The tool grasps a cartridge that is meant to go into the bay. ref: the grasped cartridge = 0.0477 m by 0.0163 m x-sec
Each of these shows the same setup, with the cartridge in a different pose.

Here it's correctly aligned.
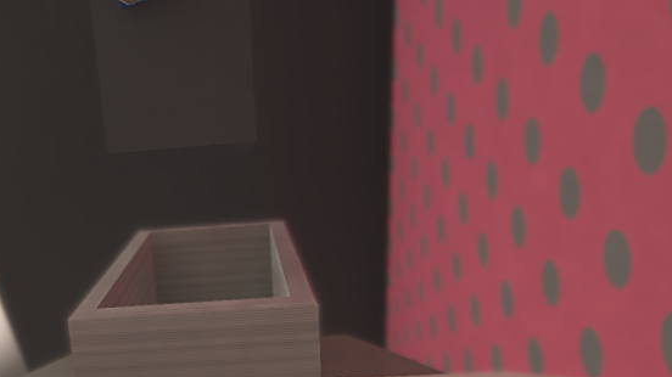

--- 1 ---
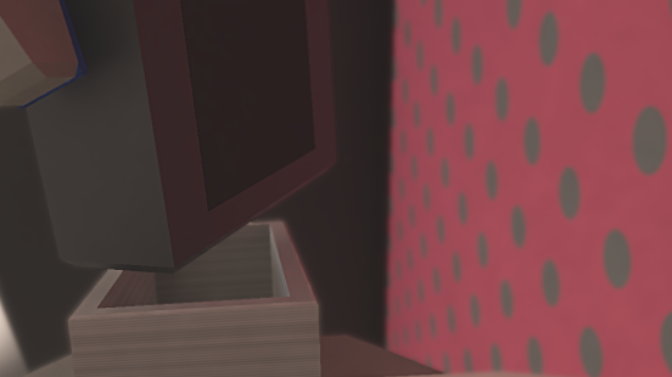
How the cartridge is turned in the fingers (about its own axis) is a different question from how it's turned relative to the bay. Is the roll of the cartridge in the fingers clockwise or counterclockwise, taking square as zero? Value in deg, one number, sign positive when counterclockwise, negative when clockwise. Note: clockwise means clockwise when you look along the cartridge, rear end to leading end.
0.1
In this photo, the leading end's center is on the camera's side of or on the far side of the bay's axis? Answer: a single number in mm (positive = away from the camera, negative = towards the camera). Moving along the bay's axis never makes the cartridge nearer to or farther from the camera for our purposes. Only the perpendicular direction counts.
-4.4
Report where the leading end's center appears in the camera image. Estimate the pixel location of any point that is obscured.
(218, 212)
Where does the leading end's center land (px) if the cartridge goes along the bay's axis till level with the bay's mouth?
(221, 260)

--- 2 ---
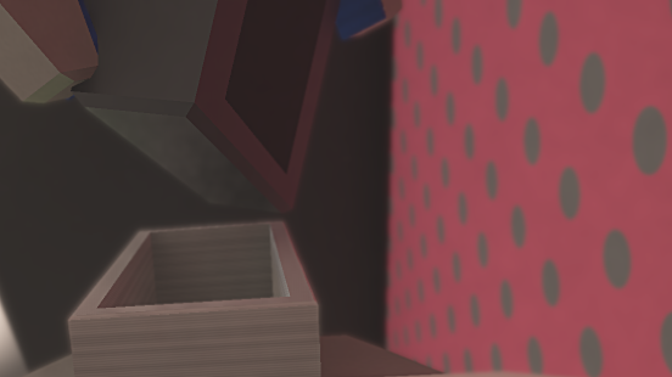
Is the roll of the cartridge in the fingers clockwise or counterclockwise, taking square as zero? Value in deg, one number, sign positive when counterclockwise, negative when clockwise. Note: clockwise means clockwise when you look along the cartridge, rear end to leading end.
21.1
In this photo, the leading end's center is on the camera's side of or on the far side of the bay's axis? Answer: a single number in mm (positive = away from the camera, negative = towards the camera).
3.2
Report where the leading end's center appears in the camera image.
(199, 169)
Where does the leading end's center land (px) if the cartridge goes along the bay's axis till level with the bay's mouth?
(206, 251)

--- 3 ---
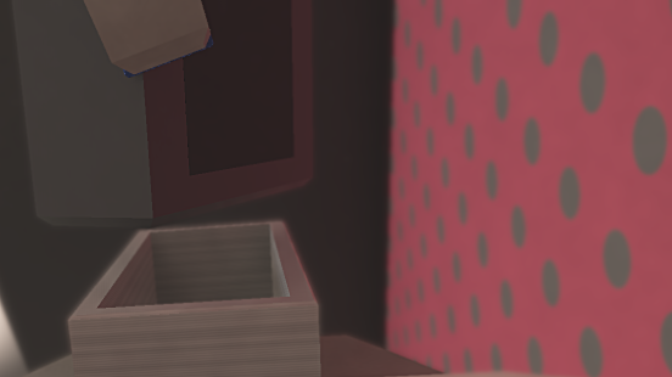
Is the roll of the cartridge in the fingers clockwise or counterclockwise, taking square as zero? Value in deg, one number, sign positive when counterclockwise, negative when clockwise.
-26.3
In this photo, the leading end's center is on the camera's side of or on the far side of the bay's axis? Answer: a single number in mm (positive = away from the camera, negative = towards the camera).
-3.1
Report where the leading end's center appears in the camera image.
(196, 203)
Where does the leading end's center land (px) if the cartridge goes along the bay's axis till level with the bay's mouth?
(201, 260)

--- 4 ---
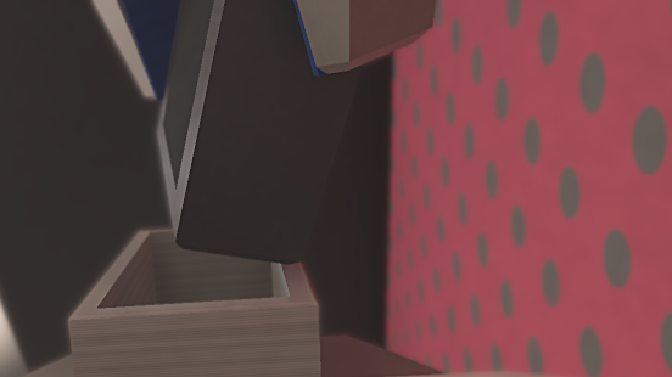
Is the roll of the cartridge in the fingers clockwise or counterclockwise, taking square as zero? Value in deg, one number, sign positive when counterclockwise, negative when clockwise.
-11.4
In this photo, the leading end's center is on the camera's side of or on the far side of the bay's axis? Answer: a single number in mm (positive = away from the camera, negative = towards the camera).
6.6
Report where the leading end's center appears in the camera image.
(215, 193)
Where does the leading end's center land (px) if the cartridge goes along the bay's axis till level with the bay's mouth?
(219, 246)
